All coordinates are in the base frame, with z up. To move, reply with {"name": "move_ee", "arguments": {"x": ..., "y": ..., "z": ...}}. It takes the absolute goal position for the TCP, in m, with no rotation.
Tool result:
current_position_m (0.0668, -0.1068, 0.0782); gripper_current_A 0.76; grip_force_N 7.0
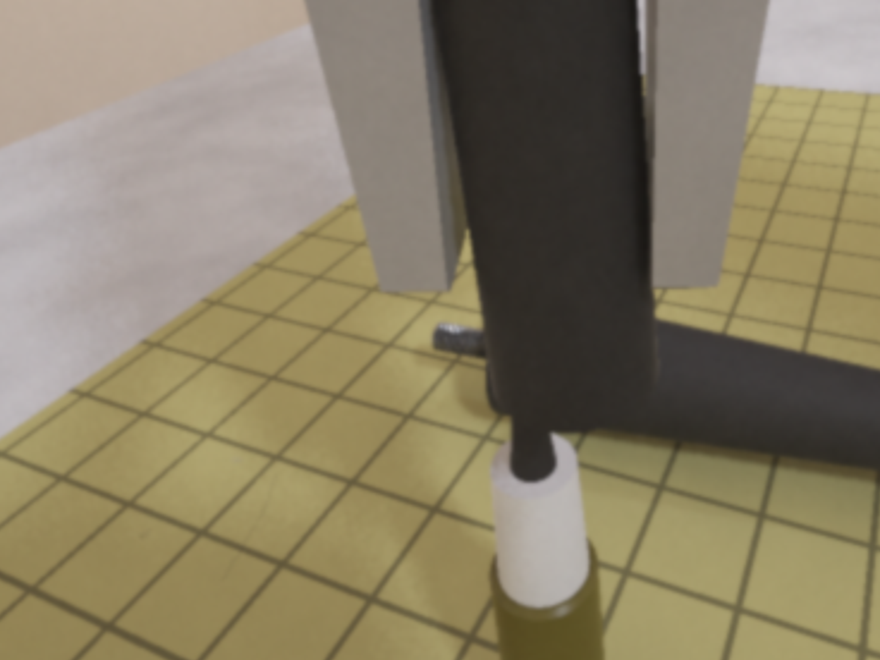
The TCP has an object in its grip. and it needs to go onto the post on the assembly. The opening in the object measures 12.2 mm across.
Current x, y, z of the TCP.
(0.0668, -0.1068, 0.0782)

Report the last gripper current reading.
0.76 A

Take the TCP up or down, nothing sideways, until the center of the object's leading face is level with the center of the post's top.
{"name": "move_ee", "arguments": {"x": 0.0668, "y": -0.1068, "z": 0.0658}}
